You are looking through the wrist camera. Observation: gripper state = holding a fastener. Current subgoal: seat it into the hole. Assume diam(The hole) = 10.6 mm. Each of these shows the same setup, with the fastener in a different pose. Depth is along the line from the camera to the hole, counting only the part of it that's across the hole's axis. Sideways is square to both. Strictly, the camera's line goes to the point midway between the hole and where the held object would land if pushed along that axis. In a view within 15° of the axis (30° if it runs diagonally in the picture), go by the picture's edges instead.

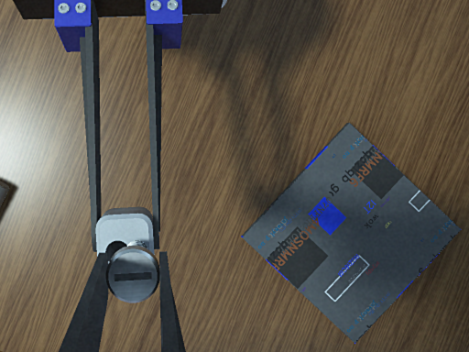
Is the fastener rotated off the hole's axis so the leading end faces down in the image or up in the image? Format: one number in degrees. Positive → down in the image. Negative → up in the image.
0
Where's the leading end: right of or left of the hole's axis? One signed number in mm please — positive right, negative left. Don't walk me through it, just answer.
8.5
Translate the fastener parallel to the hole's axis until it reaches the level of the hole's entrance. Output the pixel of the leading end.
x=137, y=250
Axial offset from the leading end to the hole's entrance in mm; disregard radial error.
Hard to tell when looking along the axis: about 0 to 5 mm. A side view would help.

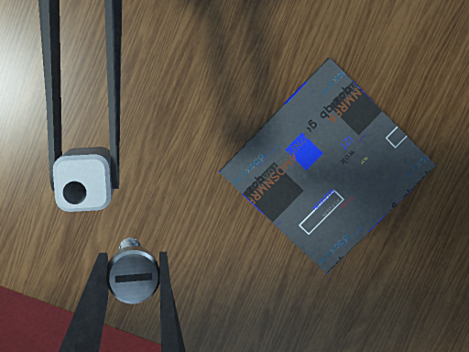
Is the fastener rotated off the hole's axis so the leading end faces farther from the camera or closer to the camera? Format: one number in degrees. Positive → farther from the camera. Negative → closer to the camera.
7
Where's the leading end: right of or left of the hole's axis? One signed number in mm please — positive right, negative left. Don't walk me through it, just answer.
31.1
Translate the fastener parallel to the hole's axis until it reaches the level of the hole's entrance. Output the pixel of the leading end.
x=131, y=241
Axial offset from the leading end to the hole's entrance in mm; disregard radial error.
Hard to tell when looking along the axis: about 0 to 14 mm. A side view would help.

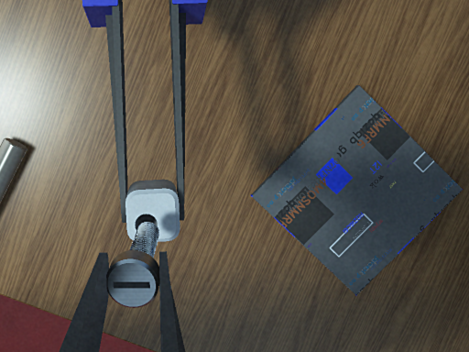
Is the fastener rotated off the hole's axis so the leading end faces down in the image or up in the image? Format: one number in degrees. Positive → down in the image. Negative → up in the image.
-9
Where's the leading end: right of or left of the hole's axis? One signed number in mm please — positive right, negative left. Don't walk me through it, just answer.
1.2
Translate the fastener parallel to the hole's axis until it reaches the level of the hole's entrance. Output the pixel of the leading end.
x=148, y=220
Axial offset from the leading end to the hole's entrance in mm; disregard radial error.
Hard to tell when looking along the axis: about 0 to 23 mm. A side view would help.

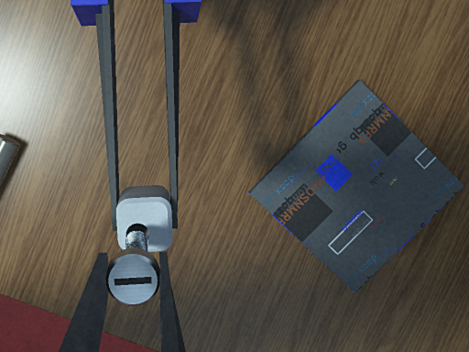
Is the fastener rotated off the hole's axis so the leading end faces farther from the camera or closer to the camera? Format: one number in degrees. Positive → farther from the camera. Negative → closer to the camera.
0
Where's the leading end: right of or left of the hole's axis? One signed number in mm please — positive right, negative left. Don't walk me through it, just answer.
0.0
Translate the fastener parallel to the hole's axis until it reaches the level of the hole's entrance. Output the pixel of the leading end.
x=137, y=234
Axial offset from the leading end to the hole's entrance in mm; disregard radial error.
10.0 mm

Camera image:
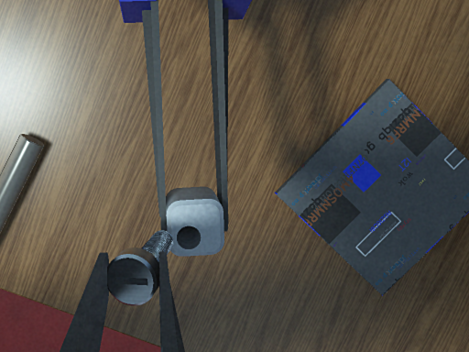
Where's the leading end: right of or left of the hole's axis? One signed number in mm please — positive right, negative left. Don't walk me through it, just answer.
-11.2
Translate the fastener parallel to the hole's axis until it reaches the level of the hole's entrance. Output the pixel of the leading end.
x=163, y=238
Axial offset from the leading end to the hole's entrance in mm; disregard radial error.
3.1 mm

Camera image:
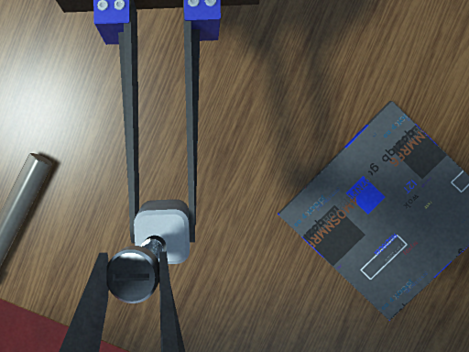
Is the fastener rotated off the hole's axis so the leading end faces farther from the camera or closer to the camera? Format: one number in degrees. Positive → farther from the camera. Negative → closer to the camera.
2
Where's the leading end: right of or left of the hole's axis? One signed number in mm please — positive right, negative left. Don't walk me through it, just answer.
-0.6
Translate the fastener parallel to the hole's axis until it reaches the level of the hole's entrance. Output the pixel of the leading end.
x=154, y=242
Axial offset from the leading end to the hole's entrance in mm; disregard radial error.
12.2 mm

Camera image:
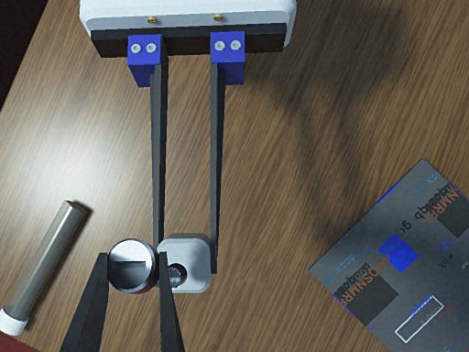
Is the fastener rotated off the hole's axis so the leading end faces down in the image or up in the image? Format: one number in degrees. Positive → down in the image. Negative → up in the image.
16
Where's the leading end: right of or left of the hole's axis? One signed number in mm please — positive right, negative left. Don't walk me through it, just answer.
-0.1
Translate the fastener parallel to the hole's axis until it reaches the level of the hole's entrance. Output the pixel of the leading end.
x=175, y=269
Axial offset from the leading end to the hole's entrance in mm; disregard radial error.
Hard to tell when looking along the axis: about 0 to 25 mm. A side view would help.

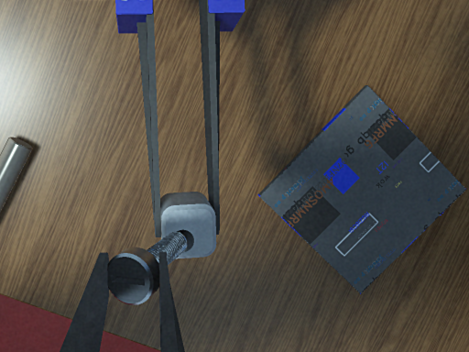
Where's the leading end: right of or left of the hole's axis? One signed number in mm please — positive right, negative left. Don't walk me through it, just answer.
-2.5
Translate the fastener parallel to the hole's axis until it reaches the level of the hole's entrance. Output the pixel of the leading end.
x=174, y=232
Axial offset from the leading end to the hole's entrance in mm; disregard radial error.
15.7 mm
